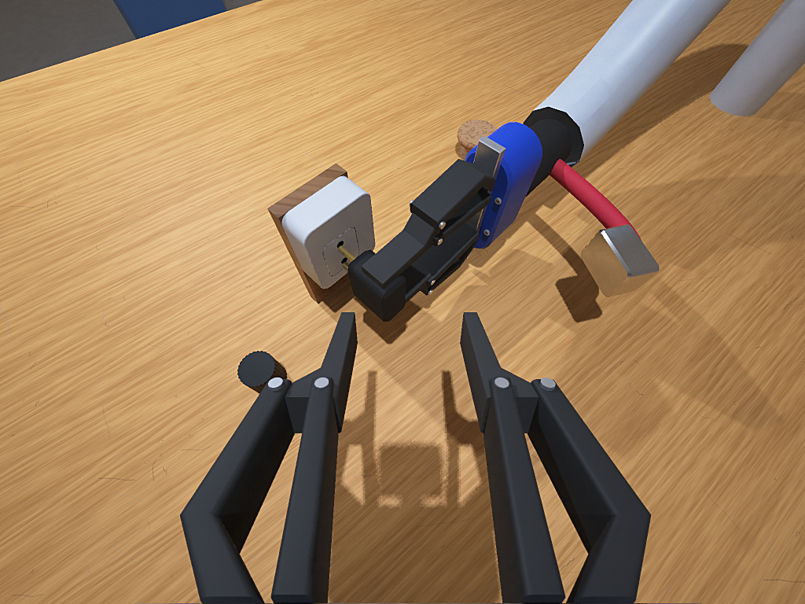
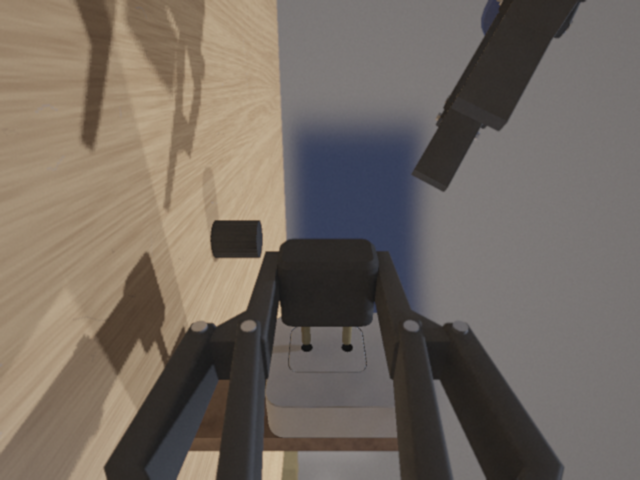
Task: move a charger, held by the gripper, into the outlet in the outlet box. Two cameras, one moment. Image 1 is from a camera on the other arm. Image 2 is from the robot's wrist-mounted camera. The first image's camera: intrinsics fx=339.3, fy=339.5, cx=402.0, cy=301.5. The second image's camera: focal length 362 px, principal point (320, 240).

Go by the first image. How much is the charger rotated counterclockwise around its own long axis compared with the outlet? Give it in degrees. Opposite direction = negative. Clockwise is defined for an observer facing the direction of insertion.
0.0
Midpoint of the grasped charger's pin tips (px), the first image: (342, 256)
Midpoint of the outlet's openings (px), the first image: (342, 252)
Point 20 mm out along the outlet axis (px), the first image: (362, 269)
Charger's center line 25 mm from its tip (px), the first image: (367, 277)
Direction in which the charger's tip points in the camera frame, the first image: [-0.72, -0.62, 0.31]
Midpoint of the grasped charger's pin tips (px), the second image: (326, 341)
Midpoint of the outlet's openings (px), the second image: (327, 347)
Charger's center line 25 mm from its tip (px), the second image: (326, 301)
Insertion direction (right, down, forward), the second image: [0.00, 0.85, 0.53]
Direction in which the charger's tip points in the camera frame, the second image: [0.00, 0.85, 0.53]
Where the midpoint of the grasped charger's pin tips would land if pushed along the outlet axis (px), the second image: (326, 344)
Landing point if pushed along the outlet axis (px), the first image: (340, 254)
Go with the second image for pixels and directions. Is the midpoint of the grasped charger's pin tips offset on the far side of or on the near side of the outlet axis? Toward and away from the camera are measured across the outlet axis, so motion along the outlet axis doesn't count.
Far side
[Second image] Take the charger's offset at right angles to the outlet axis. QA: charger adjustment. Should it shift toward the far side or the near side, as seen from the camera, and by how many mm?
Near side, 2 mm
